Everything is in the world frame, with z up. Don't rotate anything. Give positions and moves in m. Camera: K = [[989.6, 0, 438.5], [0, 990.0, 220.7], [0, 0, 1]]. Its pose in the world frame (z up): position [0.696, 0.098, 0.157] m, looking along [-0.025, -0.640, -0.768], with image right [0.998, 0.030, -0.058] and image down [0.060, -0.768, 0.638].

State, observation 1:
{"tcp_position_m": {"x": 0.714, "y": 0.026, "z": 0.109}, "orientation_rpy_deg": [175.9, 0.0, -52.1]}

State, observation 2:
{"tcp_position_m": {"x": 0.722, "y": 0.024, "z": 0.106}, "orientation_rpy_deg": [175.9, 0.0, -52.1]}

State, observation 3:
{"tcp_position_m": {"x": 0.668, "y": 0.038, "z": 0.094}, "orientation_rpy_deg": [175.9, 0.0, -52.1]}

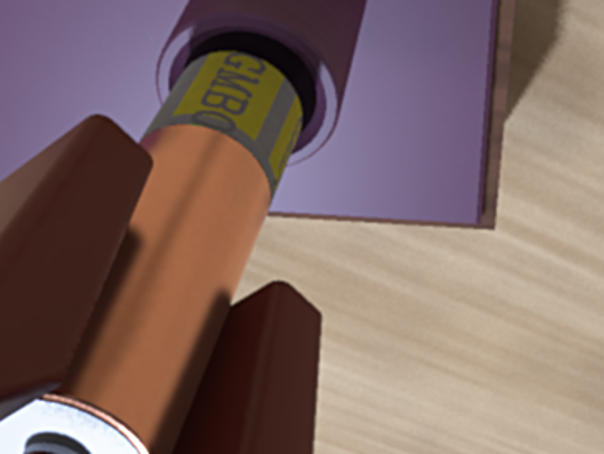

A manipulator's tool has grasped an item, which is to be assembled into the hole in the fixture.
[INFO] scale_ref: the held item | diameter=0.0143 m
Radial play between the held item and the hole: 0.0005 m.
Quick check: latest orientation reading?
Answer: [175.9, 0.0, -52.1]
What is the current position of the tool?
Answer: {"x": 0.668, "y": 0.038, "z": 0.094}
